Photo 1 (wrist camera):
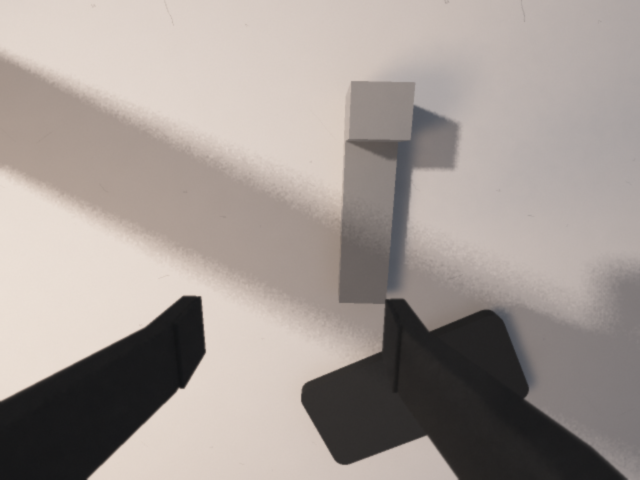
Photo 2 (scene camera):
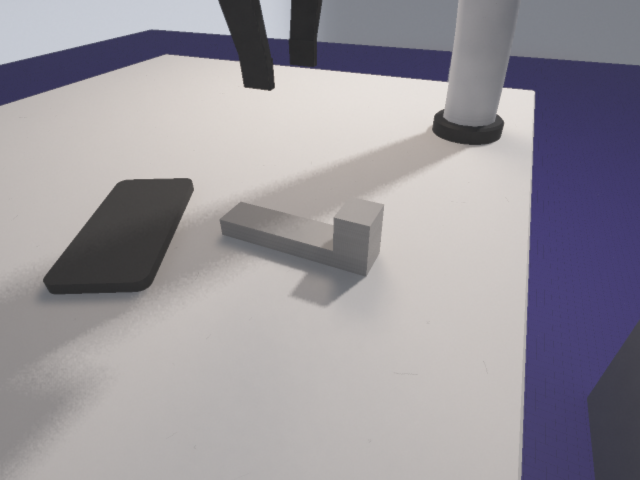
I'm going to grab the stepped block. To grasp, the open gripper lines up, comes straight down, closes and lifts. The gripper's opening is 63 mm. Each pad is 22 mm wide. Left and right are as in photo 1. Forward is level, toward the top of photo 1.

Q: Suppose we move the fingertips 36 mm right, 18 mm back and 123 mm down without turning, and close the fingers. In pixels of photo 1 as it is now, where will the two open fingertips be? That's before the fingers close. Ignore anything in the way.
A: (316, 263) and (404, 265)

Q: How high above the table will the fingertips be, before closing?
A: 4 mm

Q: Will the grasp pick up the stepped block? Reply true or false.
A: true
